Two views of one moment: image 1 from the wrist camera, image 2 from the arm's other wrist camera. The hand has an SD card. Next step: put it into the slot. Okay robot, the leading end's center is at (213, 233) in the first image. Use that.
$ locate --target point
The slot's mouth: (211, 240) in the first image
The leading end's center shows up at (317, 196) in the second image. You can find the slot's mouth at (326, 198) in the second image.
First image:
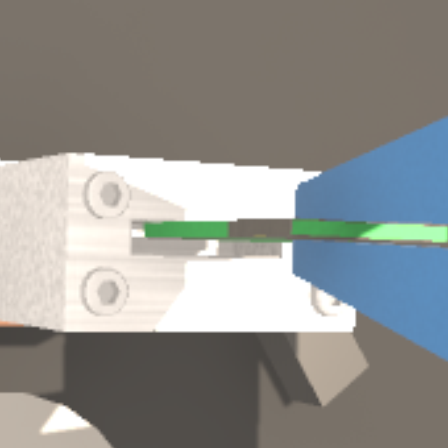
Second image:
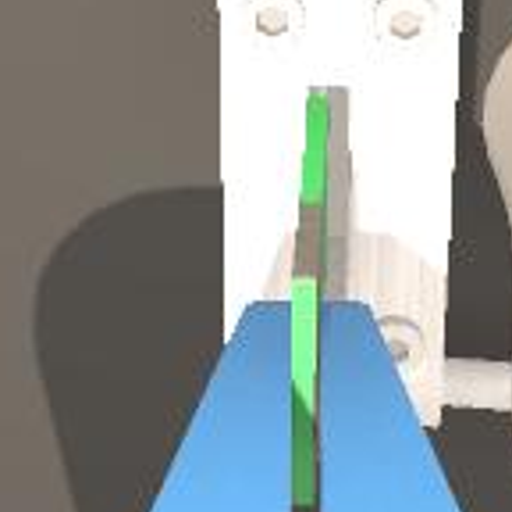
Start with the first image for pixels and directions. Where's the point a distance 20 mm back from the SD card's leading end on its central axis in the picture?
(304, 231)

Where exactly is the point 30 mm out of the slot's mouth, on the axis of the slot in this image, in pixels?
(357, 239)

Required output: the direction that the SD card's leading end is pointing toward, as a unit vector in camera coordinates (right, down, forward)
[-0.42, 0.03, 0.91]

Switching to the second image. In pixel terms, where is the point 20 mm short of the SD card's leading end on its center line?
(309, 311)

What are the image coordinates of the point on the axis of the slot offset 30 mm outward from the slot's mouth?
(317, 384)

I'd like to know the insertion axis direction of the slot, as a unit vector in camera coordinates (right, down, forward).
[0.06, -0.38, 0.92]

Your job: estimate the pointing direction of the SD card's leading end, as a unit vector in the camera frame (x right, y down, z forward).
[0.06, -0.38, 0.92]

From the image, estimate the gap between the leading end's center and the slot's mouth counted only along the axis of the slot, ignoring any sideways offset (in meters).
0.0002

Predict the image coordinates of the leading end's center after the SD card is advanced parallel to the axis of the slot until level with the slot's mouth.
(317, 195)

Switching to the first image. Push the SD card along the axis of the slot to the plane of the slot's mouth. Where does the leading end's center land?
(212, 233)

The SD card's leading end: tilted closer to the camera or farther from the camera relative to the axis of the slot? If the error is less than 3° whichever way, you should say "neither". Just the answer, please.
neither
